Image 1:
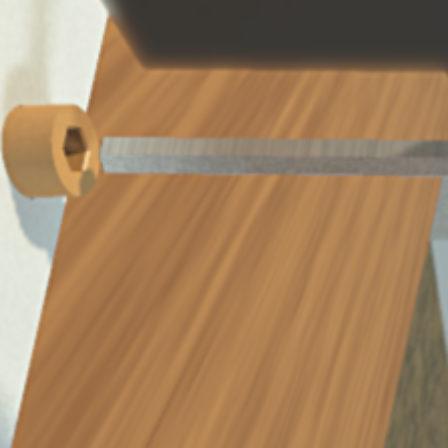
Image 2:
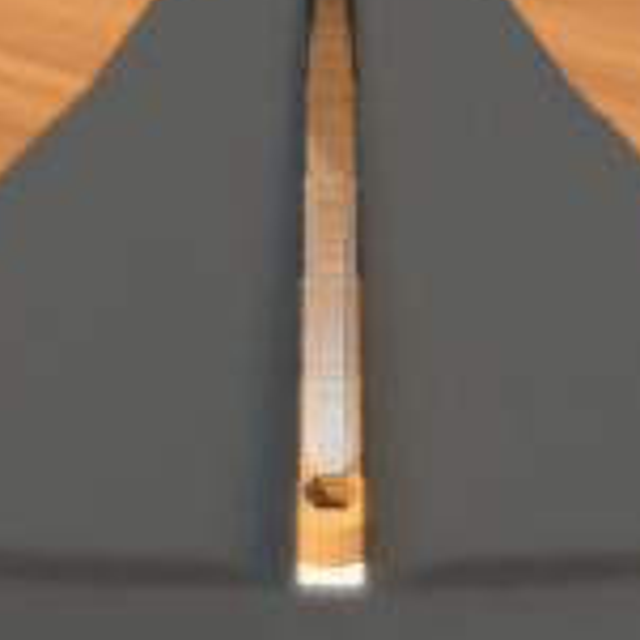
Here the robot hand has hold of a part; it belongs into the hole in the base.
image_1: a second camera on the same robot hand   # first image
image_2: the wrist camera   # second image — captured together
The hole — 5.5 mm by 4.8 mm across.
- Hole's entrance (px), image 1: (76, 150)
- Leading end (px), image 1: (106, 155)
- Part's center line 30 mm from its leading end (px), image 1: (366, 157)
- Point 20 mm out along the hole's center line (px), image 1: (251, 142)
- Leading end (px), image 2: (330, 459)
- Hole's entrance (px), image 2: (331, 490)
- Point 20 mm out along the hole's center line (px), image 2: (322, 334)
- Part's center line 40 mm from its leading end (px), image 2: (330, 100)
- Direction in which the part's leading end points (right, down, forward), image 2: [0.00, 0.91, 0.42]
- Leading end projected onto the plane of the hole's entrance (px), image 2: (331, 480)
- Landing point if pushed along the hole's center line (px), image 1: (82, 156)
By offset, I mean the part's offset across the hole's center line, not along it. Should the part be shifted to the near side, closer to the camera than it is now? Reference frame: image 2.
Yes
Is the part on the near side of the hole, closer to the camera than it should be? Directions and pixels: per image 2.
No
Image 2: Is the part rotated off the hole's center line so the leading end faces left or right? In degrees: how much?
Left, 2 degrees
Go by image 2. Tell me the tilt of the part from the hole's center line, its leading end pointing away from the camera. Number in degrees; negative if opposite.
-1
